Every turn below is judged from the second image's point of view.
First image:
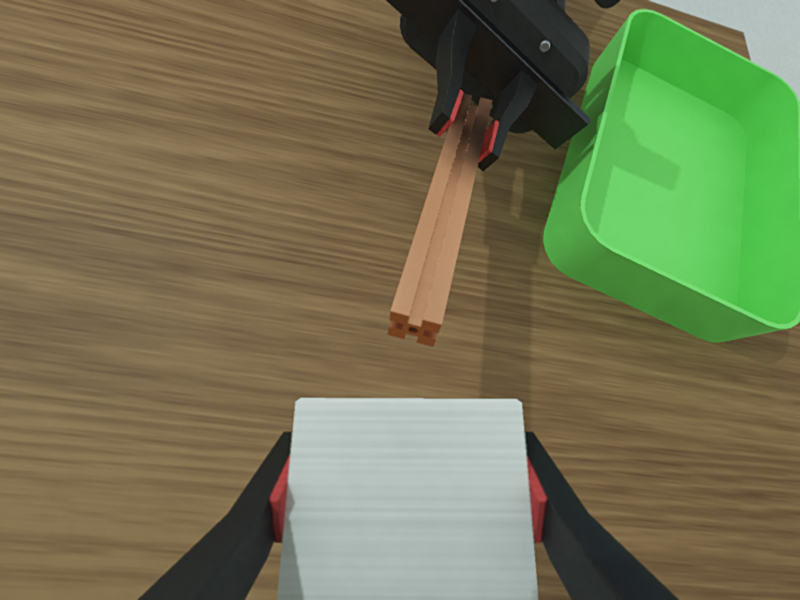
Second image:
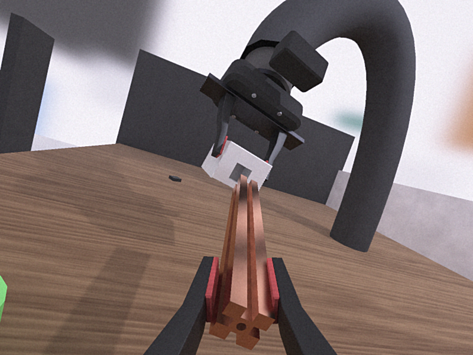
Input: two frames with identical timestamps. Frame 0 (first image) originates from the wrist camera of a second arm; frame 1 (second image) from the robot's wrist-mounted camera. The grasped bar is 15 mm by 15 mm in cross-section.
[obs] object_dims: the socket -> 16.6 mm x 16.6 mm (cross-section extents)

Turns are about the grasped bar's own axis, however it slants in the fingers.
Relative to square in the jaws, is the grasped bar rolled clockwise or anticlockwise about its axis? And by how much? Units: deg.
Clockwise, 26.8°
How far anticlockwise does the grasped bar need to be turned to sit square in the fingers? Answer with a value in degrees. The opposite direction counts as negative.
26.8
